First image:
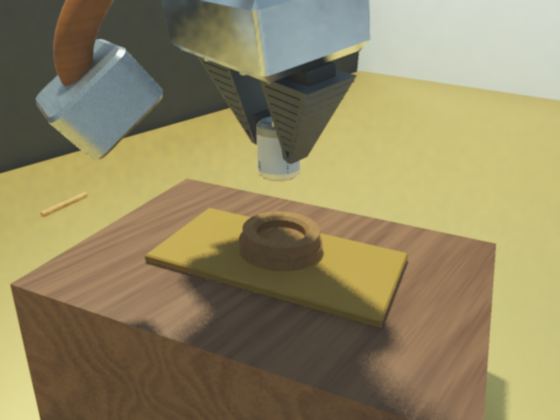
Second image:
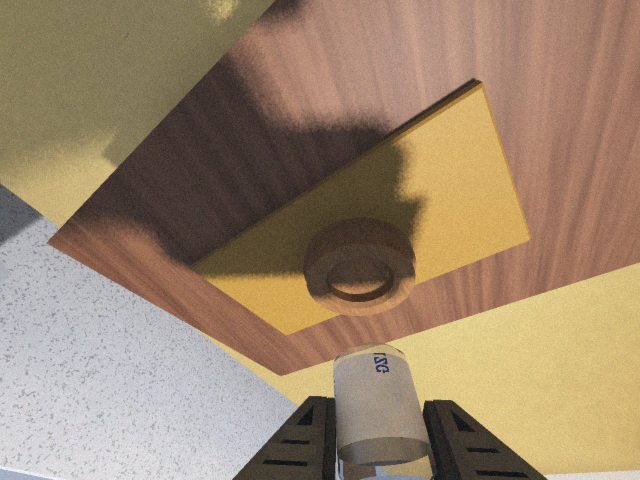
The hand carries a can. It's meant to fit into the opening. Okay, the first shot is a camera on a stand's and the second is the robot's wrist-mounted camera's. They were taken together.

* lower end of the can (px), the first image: [278, 175]
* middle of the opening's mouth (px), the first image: [281, 228]
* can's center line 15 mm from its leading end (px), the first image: [278, 149]
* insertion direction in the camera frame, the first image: [-0.04, 0.90, 0.43]
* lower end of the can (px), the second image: [368, 358]
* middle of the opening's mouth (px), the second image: [360, 284]
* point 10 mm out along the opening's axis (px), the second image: [362, 304]
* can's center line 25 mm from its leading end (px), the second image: [384, 455]
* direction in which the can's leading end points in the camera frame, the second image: [-0.01, -0.61, 0.79]
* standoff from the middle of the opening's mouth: 34 mm
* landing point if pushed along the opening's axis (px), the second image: [359, 279]
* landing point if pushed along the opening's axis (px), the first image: [276, 229]
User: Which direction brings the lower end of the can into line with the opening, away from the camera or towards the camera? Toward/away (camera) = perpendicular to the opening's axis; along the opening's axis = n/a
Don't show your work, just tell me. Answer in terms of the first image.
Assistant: away
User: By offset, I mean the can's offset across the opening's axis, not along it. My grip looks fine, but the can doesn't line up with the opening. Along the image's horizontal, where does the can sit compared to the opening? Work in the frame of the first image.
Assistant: To the left of it.
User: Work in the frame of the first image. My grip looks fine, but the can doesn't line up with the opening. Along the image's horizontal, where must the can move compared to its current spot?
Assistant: To the right of it.
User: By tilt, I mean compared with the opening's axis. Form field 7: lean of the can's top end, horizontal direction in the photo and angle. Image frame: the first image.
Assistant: Left, 3°
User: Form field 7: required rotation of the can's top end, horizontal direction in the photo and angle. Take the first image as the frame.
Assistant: Right, 3°
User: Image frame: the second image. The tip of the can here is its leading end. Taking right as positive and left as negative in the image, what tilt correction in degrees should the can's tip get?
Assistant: 3°
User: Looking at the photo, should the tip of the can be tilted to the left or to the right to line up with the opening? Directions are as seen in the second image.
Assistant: To the right.
